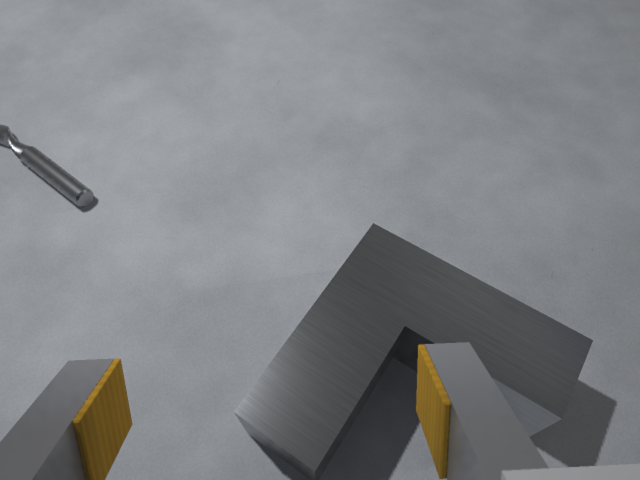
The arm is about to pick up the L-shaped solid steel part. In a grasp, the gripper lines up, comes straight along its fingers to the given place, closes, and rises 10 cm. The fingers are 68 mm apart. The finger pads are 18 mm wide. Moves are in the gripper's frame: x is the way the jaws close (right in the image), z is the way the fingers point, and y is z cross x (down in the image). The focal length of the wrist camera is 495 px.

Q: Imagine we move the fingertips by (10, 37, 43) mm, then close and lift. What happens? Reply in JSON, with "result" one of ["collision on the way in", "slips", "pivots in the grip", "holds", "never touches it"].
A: {"result": "pivots in the grip"}

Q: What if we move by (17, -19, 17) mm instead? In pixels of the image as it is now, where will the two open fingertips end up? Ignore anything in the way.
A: (206, 284) and (470, 273)

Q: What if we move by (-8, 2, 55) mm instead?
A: (159, 301) and (358, 292)
